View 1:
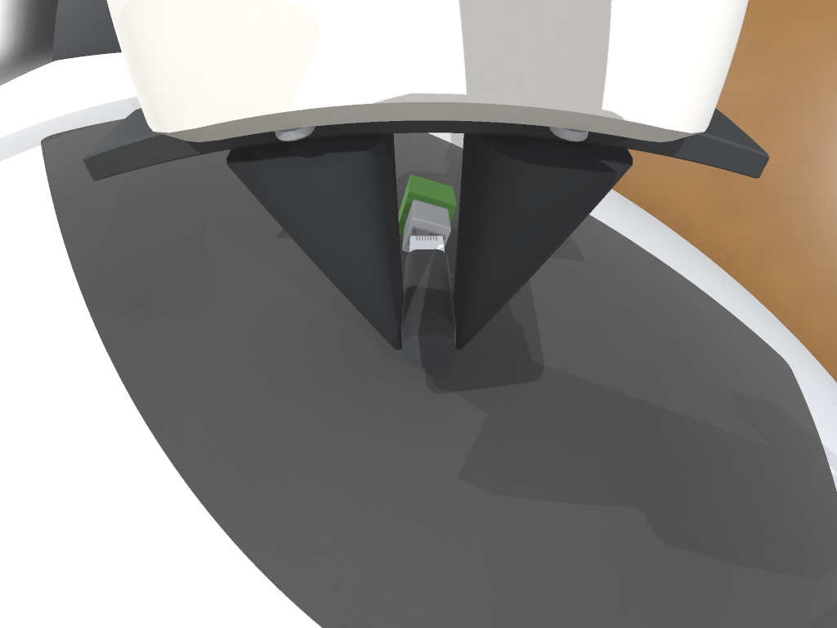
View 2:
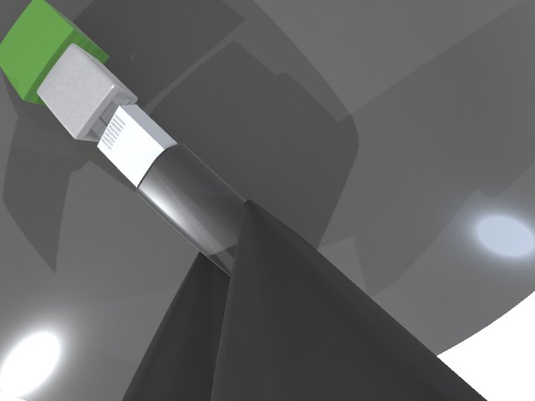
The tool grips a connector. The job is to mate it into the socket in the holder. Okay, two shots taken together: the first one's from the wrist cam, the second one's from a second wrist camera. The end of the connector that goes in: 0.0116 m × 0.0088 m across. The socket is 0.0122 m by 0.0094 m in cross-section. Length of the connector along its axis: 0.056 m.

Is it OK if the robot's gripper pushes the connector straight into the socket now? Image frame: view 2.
Not yet. Turn the connector 17° clockwise, as seen from its rear end. Then push it straight in.
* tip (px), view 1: (426, 243)
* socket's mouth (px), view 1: (426, 240)
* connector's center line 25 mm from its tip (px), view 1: (427, 281)
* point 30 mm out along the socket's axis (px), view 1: (427, 285)
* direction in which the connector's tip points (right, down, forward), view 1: [0.01, -0.62, 0.79]
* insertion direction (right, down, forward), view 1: [0.01, -0.62, 0.79]
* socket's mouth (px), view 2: (108, 117)
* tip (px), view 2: (115, 124)
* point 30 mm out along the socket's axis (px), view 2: (198, 203)
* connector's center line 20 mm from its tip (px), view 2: (174, 181)
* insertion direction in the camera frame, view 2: [-0.73, -0.67, -0.15]
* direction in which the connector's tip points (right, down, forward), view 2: [-0.73, -0.67, -0.15]
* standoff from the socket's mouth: 2.9 mm
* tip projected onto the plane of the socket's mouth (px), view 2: (108, 117)
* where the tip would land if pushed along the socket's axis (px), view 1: (426, 240)
